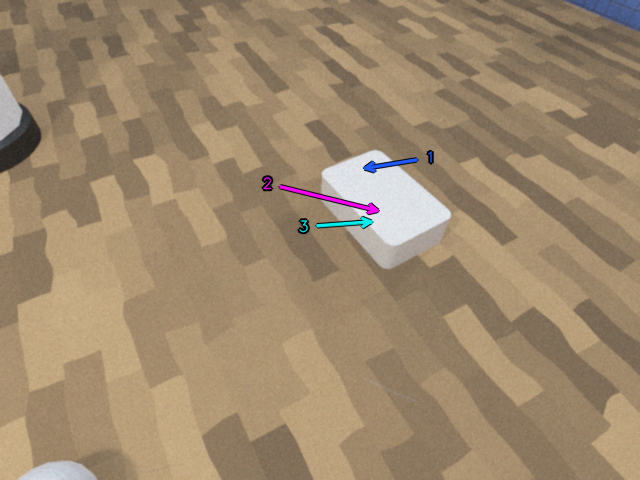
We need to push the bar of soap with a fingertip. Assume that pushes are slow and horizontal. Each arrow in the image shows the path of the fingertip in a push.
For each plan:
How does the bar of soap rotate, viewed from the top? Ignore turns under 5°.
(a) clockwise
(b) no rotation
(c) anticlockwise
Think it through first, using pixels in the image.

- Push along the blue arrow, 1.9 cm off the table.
Center of mass: (381, 205)
Path: (416, 159) to (365, 168)
Looking along the push, its line passes 3.2 cm right of the center of mass.
Pushing on the right turns it counterclockwise.
Answer: c
